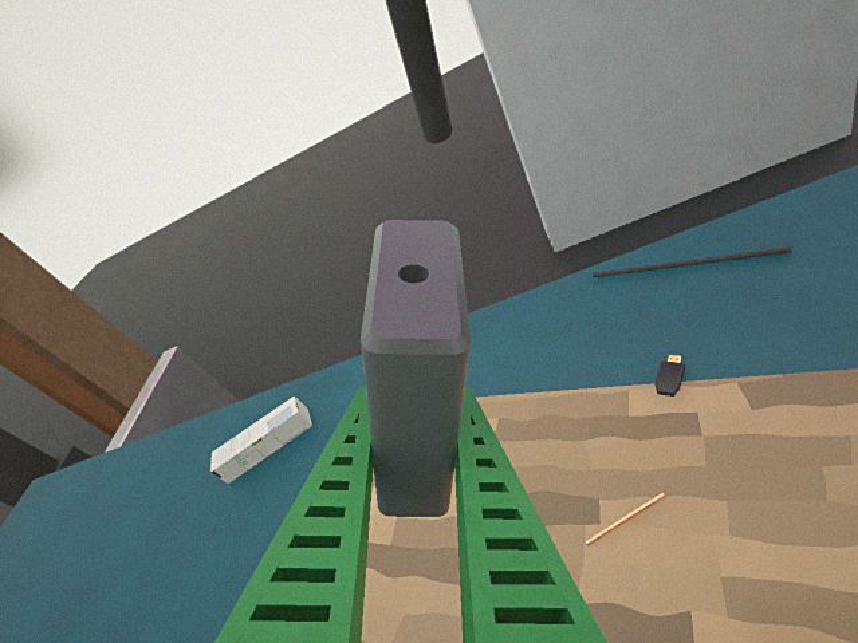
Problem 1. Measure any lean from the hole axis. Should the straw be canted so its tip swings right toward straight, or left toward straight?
Left

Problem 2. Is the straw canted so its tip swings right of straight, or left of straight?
Right

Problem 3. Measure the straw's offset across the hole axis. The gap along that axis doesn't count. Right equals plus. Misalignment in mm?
3.7 mm

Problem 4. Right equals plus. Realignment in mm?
-3.7 mm

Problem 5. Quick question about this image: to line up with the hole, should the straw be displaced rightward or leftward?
It should be displaced leftward.

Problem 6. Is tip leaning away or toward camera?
away

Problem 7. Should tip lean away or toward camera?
toward

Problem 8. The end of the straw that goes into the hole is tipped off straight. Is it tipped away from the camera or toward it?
away
